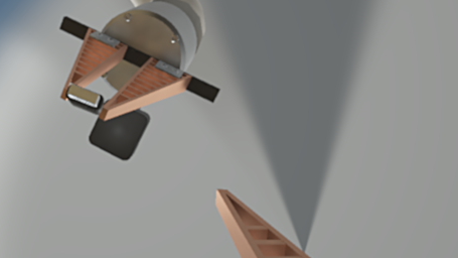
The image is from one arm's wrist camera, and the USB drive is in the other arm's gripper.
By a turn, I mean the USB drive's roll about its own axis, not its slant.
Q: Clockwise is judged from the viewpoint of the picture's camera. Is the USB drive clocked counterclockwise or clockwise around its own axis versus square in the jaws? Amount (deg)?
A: 6° counterclockwise
